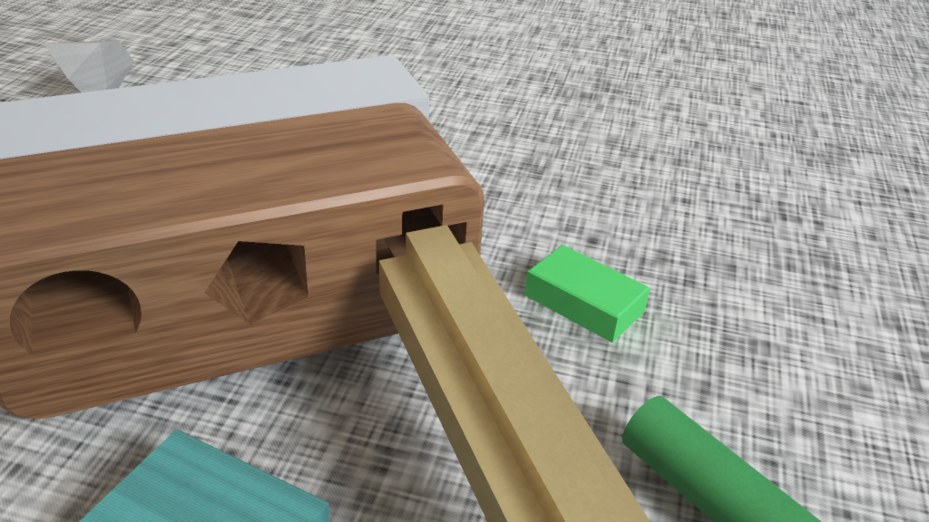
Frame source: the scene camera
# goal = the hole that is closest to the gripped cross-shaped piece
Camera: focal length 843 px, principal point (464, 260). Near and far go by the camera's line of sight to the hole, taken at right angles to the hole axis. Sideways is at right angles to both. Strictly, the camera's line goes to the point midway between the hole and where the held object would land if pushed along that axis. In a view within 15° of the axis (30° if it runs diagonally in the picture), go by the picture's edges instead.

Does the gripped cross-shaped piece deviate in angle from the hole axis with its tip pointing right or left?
right
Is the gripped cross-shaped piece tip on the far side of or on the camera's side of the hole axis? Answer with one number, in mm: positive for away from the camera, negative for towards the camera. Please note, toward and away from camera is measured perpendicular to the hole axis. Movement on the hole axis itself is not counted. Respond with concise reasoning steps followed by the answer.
Tip at (425, 267), hole at (421, 247)
Gap along the axis ≈ 6.7 mm
Pushed straight in, it lands at (416, 252)
Its miss has a component of 1.0 px away from the camera
Scale that way ≈ 2.9 px/mm
Offset = 1.0 / 2.9 = 0.3 mm
=> 0.3
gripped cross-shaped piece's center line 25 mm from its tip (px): (461, 332)
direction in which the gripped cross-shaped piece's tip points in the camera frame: [-0.37, -0.60, 0.71]
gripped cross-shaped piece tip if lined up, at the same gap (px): (431, 262)
